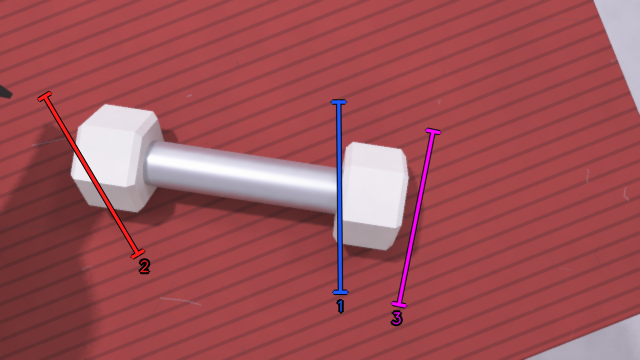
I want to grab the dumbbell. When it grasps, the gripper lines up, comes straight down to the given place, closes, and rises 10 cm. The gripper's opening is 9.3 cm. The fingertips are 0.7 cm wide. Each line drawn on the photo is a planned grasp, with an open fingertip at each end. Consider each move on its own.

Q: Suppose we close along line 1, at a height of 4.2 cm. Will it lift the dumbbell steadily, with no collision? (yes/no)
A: no

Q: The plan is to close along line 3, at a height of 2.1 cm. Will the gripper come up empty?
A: Yes
